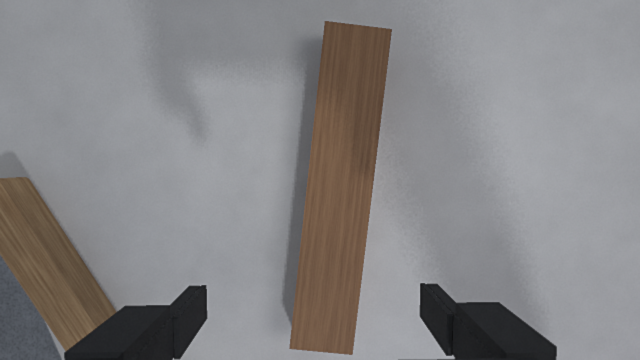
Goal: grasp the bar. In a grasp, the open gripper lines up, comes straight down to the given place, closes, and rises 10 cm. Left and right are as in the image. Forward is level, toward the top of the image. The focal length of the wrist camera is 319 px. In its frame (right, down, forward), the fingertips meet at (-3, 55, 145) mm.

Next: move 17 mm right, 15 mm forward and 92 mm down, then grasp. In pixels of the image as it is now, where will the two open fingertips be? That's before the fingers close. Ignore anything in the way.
(272, 226) and (401, 225)

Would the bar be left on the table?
No

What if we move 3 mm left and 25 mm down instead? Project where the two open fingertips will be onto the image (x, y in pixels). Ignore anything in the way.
(217, 280) and (398, 279)

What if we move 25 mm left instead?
(150, 302) and (364, 300)

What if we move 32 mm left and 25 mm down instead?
(162, 280) and (344, 279)

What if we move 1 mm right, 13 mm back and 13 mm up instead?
(198, 346) and (430, 343)
